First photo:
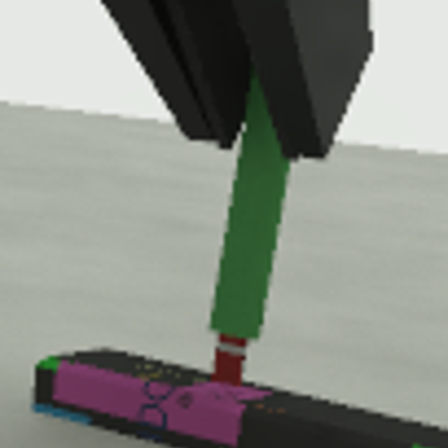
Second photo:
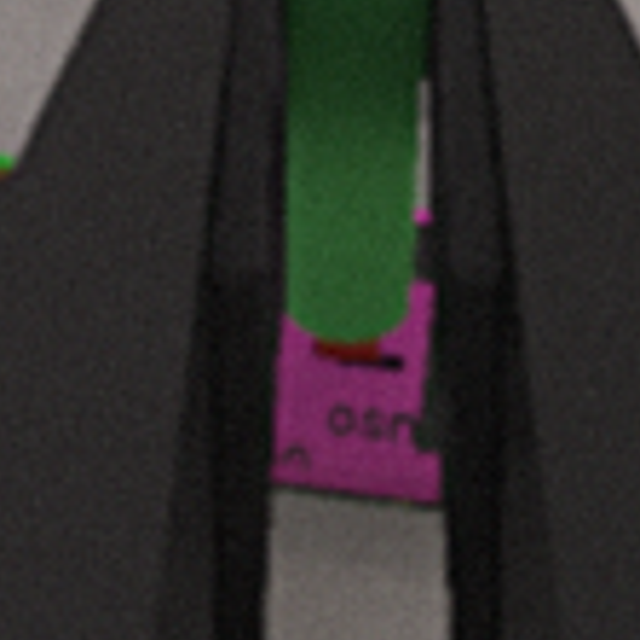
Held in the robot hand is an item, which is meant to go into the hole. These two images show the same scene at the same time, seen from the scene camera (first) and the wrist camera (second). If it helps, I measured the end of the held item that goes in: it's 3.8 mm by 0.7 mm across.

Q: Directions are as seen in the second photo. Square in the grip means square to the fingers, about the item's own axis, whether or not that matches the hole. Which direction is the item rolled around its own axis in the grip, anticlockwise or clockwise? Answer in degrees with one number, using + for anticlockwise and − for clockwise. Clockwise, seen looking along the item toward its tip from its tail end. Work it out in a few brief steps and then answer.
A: Across its tip, its midline runs from (312, 352) to (381, 353)
Square in the fingers, that would run from (312, 352) to (381, 353)
So it's rolled about 0°
So: 0
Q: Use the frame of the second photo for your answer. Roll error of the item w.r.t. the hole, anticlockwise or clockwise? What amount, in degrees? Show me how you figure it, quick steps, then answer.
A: Across its tip, its midline runs from (312, 352) to (381, 353)
Matched to the hole, that would run from (313, 348) to (380, 357)
So it's rolled about 7° anticlockwise
So: 7° anticlockwise
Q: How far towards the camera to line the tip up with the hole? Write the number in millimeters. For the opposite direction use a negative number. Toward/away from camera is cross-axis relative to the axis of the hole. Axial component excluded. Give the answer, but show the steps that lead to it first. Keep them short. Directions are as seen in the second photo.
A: The second photo: tip at (346, 353), hole at (369, 359)
The first photo: tip at (225, 384), hole at (233, 392)
Let g be the gap along the axis, d the offset away from the second photo's camera, and s the offset to the right in the second photo
s ≈ -1.2 mm
In the second photo it looks 0.3 mm out along the axis: 0.29 g + 0.96 d + 0.01 s = 0.3
In the first photo it looks 0.9 mm out along the axis: 0.98 g + 0.18 d - 0.07 s = 0.9
Solving: g = 0.8 mm, d = 0.1 mm
So: 0.1
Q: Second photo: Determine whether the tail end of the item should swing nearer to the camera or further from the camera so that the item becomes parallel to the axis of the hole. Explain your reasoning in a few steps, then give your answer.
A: Tip at (346, 353)
30 mm back along its center line: (355, 99)
If it were straight, that would be at (345, 148)
The difference has a component of 50.1 px further from the camera
At about 20.71 px/mm, that's 50.1 / 20.71 = 2.4 mm
Its tail end leans asin(2.4 / 30) = 5° that way, so its tip points nearer to the camera
So: nearer
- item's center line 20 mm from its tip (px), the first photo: (253, 219)
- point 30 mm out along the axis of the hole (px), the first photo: (265, 142)
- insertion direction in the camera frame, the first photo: [-0.13, 0.97, 0.22]
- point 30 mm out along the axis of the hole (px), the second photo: (371, 157)
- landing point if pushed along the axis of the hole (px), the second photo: (346, 357)
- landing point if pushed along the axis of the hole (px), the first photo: (224, 390)
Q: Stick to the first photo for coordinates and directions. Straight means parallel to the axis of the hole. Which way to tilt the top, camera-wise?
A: Toward the camera.
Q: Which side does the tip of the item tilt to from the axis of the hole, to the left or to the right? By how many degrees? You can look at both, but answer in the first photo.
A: 3° left
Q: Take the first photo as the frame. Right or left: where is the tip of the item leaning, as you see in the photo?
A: left
